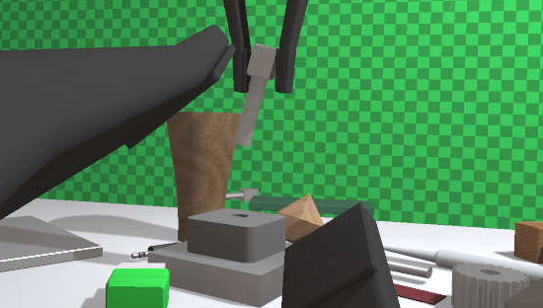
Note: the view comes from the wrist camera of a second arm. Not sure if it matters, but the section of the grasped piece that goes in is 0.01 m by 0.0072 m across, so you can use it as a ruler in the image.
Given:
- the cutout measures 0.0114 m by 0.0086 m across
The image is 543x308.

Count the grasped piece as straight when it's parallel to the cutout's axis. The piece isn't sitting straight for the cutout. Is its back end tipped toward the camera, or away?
Toward
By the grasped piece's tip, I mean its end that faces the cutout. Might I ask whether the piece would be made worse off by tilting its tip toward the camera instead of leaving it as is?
No
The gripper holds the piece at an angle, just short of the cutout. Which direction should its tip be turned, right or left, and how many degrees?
Right, 13 degrees
